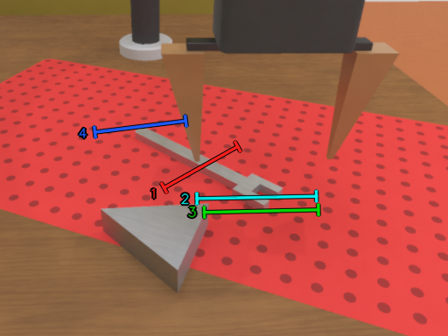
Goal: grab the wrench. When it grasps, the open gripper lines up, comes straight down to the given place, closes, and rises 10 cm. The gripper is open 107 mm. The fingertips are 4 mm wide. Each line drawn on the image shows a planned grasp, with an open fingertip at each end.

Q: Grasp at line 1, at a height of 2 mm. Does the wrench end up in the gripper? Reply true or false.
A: true
